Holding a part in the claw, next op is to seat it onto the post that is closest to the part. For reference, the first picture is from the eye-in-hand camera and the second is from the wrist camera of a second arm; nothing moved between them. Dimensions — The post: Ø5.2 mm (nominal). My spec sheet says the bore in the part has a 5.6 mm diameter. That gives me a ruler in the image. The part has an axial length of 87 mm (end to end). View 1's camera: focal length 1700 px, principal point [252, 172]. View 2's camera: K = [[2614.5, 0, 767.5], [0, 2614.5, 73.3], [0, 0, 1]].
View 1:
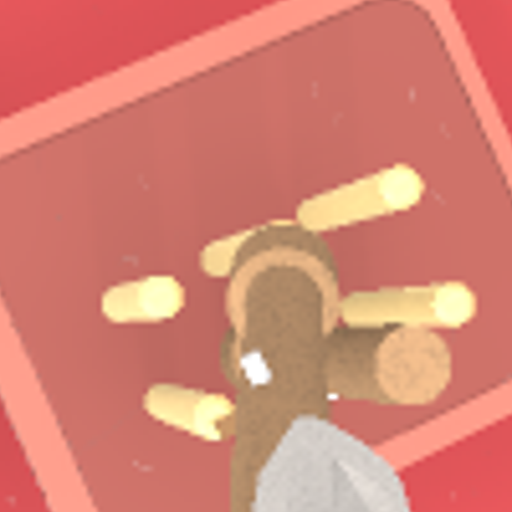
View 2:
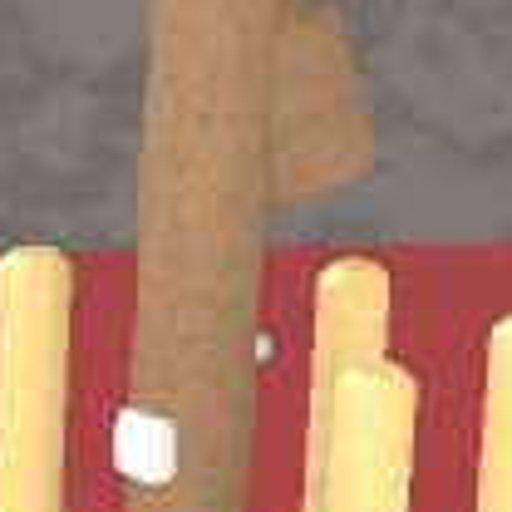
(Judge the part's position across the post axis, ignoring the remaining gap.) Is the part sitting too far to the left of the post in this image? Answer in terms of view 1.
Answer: Yes

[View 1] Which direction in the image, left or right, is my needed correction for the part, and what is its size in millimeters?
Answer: Right, 1 mm

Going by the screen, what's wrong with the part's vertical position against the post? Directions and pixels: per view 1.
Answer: It's low

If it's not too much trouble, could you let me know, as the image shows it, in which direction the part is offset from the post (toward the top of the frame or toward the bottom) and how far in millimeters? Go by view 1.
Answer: Toward the bottom of the frame, 4 mm

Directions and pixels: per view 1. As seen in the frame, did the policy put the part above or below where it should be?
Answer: Below

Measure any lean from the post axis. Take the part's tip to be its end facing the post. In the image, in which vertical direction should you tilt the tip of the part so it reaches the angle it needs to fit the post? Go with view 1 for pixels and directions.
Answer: Down

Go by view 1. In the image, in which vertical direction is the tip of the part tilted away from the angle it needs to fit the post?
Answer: Up

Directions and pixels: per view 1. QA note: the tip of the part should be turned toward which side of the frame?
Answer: Left
